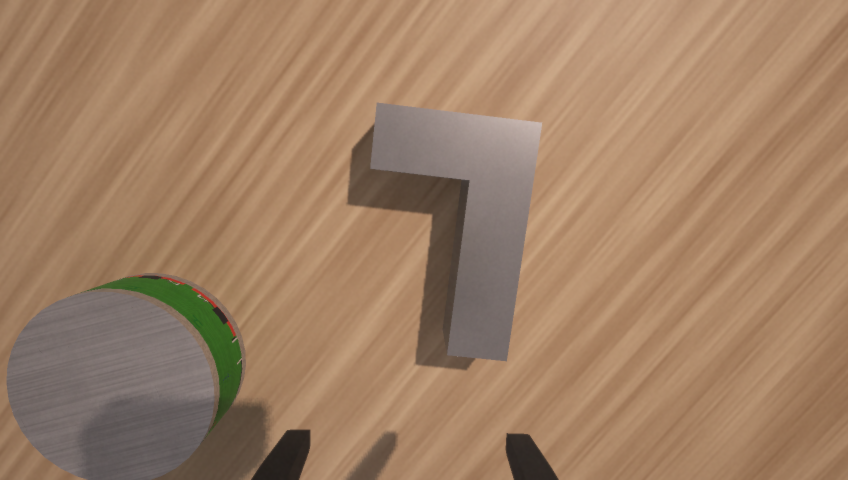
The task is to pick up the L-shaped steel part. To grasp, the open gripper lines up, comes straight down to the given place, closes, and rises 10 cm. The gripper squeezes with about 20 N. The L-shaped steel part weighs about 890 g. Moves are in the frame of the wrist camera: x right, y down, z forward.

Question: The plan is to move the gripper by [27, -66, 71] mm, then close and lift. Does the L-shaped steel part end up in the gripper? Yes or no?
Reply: Yes

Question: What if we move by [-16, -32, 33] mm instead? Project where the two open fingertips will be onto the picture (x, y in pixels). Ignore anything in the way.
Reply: [289, 307] and [445, 310]

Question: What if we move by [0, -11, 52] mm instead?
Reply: [343, 352] and [482, 355]
